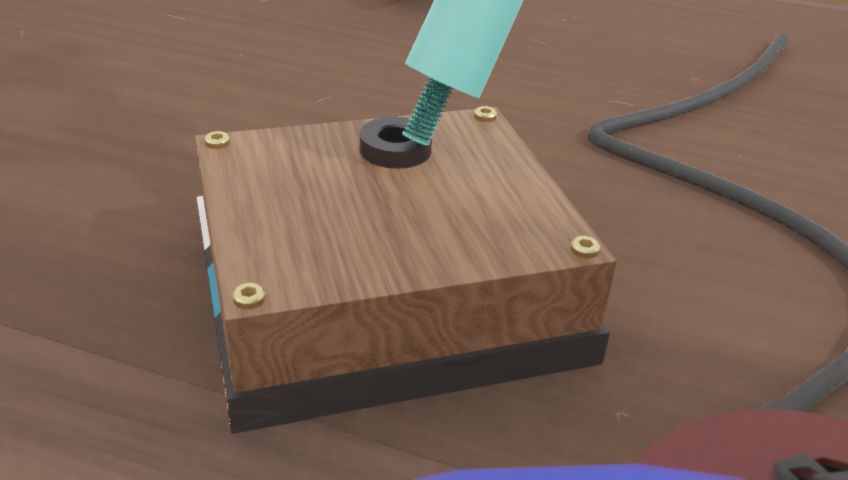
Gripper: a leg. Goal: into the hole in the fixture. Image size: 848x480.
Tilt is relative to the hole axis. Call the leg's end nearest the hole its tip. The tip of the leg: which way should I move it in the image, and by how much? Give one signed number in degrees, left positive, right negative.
-22.0°
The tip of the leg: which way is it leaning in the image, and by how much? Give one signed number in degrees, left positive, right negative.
22.0°
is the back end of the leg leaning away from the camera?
yes
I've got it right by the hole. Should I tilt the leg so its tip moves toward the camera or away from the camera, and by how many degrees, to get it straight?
Tip away from the camera, 21.0°
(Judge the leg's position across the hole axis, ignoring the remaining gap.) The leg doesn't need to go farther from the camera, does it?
Yes, it does.
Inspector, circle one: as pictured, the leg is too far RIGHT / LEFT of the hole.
Right
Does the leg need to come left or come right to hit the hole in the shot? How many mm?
Left, 5.2 mm
